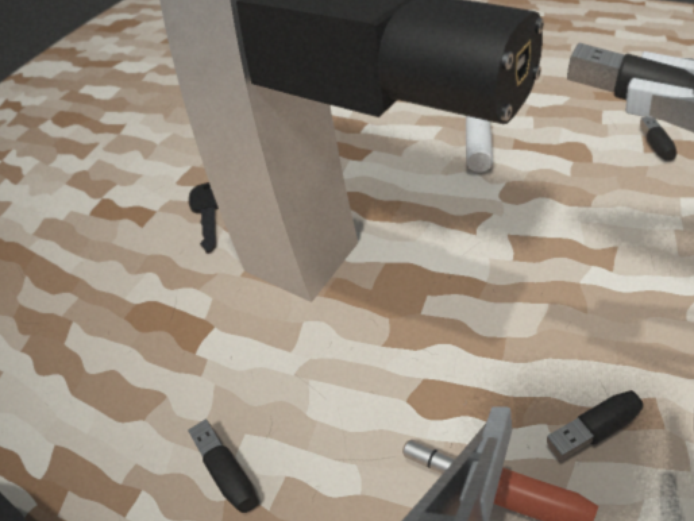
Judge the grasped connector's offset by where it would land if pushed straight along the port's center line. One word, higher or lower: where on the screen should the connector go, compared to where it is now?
lower
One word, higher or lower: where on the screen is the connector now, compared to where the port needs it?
higher
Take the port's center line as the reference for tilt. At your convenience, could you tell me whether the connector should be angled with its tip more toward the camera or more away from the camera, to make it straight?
Away
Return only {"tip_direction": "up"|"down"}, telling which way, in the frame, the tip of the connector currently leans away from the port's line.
{"tip_direction": "up"}
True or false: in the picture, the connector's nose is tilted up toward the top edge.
True
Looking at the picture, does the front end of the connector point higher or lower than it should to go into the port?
higher
